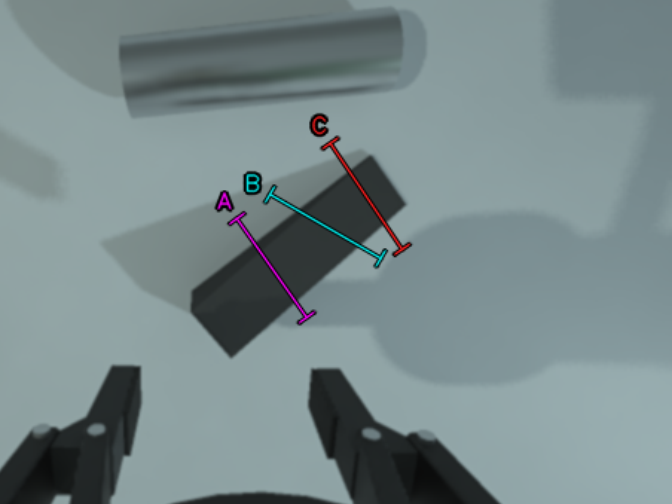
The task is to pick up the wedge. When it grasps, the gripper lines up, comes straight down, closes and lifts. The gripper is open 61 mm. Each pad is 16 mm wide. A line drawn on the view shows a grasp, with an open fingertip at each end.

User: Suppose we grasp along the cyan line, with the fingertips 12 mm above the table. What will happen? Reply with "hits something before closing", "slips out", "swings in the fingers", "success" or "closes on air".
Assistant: slips out
